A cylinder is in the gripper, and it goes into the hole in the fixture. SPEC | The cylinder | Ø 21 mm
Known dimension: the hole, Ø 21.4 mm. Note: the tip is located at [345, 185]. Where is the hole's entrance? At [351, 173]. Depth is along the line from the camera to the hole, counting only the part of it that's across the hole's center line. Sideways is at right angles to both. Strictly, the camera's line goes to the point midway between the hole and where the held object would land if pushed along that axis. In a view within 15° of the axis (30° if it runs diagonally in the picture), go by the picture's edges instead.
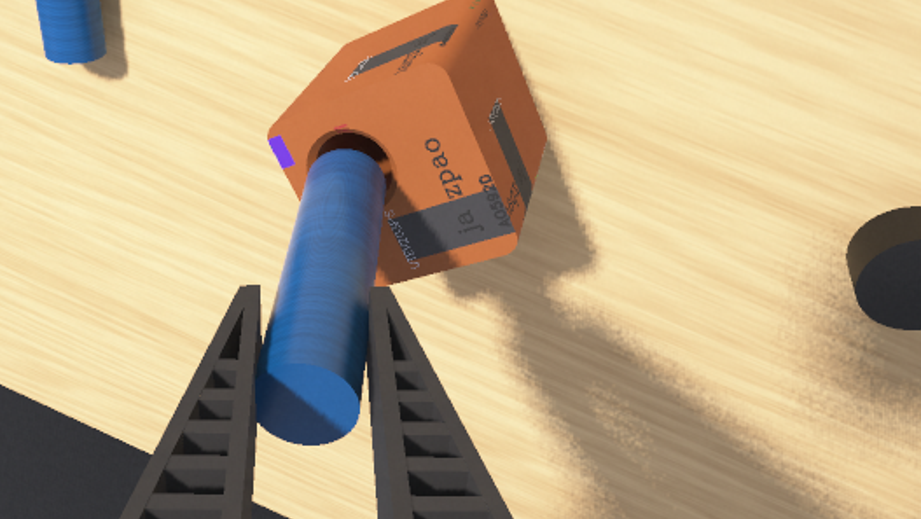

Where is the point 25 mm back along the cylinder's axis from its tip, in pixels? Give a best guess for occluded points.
[336, 236]
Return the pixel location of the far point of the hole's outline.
[332, 201]
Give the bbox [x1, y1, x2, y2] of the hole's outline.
[313, 135, 390, 208]
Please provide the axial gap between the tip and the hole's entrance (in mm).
5 mm
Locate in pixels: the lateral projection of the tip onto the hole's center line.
[346, 181]
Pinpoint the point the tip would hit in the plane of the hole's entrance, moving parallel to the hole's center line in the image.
[351, 177]
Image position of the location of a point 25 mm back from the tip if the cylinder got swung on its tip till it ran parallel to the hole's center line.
[315, 232]
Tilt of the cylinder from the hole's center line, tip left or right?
left
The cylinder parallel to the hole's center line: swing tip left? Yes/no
no
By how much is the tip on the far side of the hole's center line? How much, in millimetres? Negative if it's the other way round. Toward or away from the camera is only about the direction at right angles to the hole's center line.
1
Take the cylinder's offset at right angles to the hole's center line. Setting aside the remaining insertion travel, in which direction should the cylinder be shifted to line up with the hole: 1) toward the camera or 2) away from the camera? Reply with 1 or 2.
1
